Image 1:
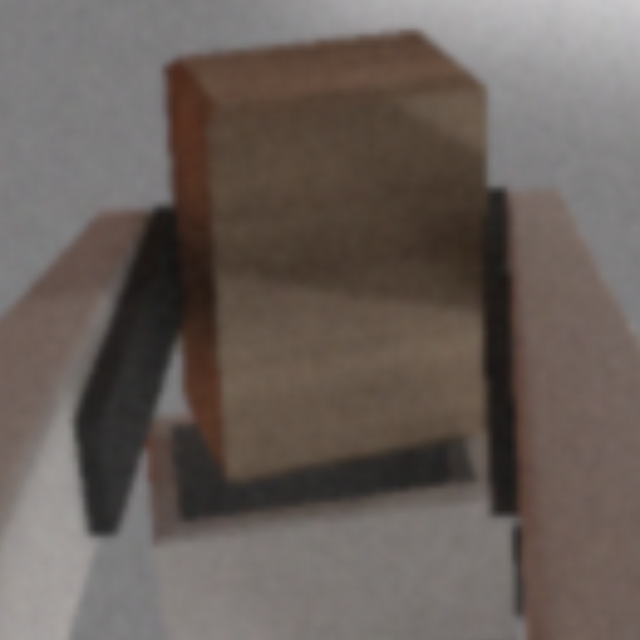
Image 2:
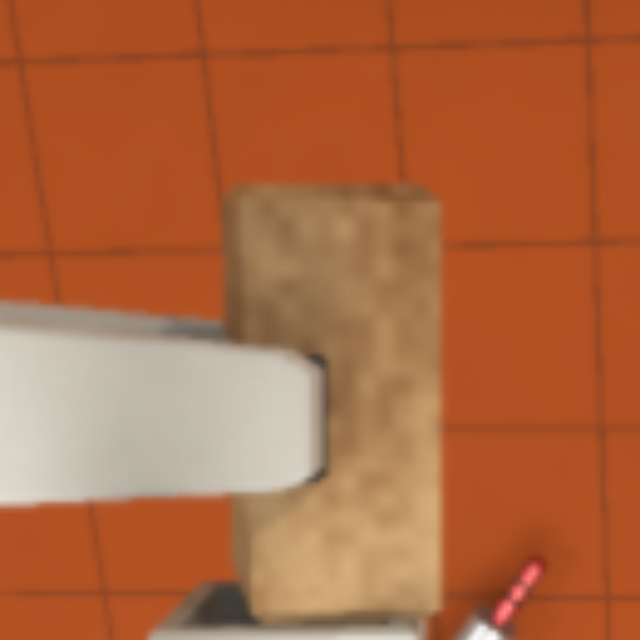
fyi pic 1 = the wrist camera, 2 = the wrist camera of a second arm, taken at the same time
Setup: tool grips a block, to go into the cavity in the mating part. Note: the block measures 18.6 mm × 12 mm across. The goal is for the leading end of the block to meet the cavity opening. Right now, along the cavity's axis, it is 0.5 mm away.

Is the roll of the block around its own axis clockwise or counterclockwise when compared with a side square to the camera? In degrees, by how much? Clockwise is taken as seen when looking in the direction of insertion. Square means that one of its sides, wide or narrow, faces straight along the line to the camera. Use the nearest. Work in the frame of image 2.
counterclockwise, 6°

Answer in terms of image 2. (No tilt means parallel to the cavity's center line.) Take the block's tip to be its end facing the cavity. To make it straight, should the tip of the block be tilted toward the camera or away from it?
The tip should be tilted 3° toward the camera.

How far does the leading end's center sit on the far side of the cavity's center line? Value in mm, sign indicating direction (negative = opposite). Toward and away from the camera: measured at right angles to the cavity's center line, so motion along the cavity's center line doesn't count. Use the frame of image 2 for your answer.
-1.6

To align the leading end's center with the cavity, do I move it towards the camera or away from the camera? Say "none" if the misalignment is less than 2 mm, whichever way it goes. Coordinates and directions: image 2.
none

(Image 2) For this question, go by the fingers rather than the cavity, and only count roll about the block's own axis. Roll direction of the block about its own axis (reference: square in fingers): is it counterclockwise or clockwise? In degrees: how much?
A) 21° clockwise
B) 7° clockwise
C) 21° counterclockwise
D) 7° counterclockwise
C

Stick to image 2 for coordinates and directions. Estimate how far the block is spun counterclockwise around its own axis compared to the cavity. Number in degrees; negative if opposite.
10

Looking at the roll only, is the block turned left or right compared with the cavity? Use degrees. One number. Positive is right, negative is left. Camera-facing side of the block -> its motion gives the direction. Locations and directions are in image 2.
10
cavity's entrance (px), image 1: (319, 452)
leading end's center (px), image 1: (334, 426)
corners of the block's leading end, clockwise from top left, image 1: (199, 415), (422, 375), (471, 438), (236, 482)
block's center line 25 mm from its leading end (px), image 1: (323, 89)
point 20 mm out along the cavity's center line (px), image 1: (295, 186)
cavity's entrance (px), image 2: (297, 603)
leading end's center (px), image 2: (330, 597)
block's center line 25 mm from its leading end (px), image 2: (324, 213)
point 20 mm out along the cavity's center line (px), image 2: (288, 301)
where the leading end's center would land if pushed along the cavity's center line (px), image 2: (330, 605)
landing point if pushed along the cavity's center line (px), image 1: (334, 433)
